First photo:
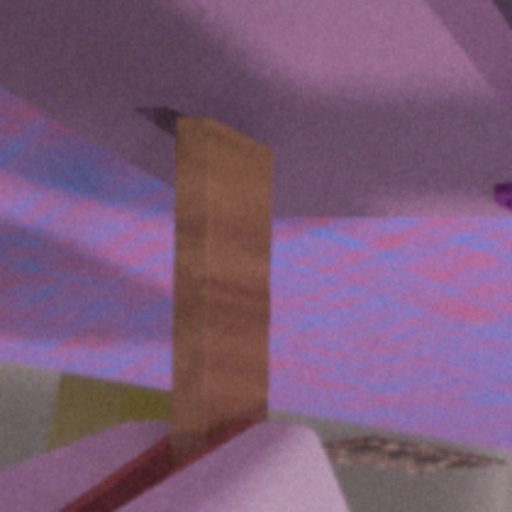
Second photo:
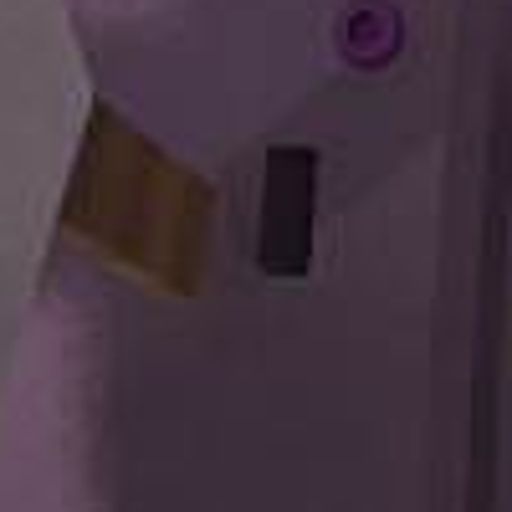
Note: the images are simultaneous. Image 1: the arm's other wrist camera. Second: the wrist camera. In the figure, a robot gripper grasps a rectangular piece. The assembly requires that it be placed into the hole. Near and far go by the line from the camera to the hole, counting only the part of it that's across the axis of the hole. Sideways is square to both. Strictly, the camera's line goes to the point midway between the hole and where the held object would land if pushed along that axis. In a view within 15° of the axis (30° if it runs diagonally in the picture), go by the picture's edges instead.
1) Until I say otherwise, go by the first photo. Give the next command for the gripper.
Tilt the rectangular piece's back end 6 degrees left and 7 degrees toward the camera, pivoting on its tip. Move the rectangular piece 2.6 mm left and 5.8 mm away from the camera. Then push it straight in.
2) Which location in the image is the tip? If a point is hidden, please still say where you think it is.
(227,135)
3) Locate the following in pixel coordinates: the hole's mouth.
(188,133)
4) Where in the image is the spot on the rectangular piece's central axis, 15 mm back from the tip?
(223,306)
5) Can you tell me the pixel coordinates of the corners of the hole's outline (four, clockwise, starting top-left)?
(129,107), (172,107), (242,156), (203,156)
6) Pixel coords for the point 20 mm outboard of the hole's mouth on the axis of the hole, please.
(151,344)
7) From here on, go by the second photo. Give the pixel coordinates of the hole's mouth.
(287,210)
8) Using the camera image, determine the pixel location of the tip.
(188,243)
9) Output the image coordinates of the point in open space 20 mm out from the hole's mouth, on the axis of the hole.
(120,150)
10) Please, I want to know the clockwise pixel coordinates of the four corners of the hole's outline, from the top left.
(266,144), (320,146), (309,277), (255,274)
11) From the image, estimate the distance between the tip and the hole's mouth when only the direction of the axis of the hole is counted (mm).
1.8
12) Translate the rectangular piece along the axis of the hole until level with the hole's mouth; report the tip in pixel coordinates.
(201,247)
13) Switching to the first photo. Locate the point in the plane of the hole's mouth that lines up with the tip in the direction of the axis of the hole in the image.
(230,116)
